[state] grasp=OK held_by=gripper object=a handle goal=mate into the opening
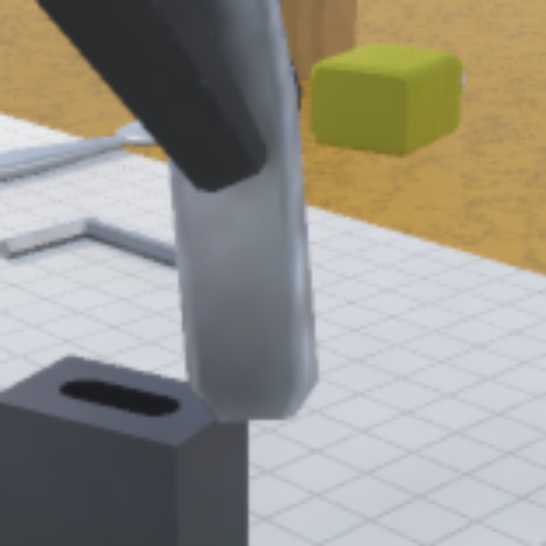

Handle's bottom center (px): [255, 417]
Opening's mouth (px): [119, 397]
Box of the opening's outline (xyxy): [59, 379, 180, 415]
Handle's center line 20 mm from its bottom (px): [241, 243]
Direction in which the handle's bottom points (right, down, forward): [0.08, 0.99, 0.10]
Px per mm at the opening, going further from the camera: 3.3
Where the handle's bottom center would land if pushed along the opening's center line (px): [255, 434]
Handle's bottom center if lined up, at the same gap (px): [118, 381]

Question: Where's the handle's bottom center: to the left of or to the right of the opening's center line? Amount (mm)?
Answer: 16 mm right

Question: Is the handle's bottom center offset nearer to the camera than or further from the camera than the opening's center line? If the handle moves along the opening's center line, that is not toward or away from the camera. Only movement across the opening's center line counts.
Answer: Nearer

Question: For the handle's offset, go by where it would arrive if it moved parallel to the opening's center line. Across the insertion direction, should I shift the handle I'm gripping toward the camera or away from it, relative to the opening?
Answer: I should shift it away from the camera.

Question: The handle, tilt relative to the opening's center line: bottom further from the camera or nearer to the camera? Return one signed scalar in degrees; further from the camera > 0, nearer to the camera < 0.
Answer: -13.1

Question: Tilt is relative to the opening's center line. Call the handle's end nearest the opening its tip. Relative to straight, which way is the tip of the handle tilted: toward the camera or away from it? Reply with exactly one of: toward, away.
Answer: toward

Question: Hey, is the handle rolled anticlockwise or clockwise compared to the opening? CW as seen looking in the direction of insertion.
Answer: Anticlockwise
